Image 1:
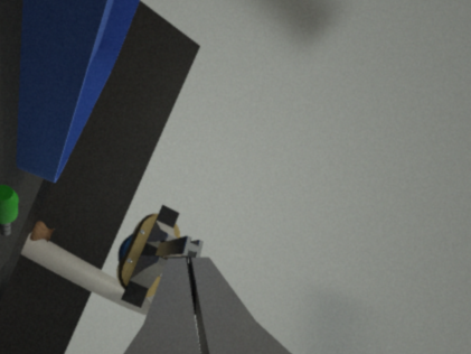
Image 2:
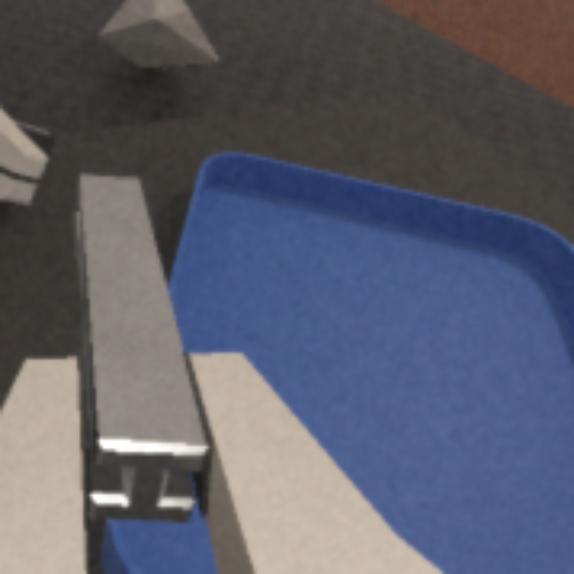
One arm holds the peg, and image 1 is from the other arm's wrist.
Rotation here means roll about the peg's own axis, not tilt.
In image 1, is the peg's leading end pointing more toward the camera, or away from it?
toward

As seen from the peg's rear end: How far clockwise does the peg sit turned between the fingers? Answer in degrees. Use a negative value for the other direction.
6.9
